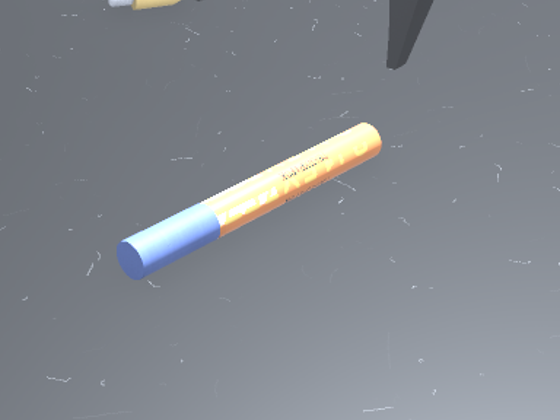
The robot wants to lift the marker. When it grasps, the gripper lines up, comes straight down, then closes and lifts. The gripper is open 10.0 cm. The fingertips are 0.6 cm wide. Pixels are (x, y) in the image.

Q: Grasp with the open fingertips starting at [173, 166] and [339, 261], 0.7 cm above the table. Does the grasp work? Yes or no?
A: Yes
